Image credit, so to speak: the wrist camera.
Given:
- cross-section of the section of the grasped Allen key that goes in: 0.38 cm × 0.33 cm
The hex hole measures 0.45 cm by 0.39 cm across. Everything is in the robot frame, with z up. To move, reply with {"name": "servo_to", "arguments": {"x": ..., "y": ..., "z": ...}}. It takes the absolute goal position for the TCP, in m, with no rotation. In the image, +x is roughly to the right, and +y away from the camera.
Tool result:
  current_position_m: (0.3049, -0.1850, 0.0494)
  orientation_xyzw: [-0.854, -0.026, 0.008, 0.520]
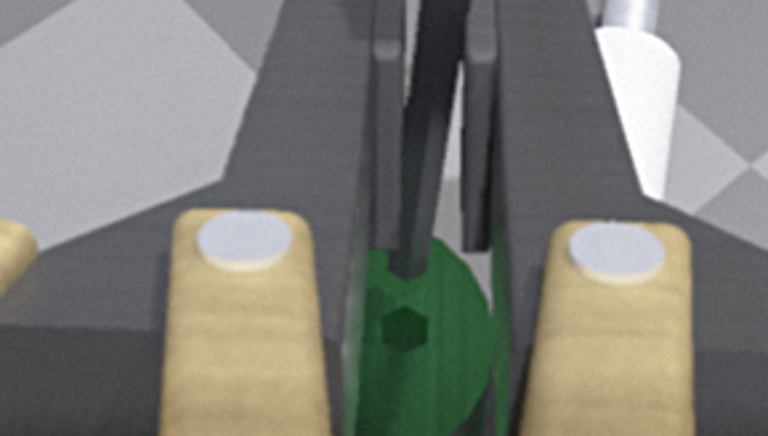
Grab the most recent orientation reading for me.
[-0.854, -0.026, 0.008, 0.520]
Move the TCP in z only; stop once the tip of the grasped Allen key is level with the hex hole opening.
{"name": "servo_to", "arguments": {"x": 0.3049, "y": -0.1850, "z": 0.0443}}
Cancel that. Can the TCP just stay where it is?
{"name": "servo_to", "arguments": {"x": 0.3049, "y": -0.1850, "z": 0.0494}}
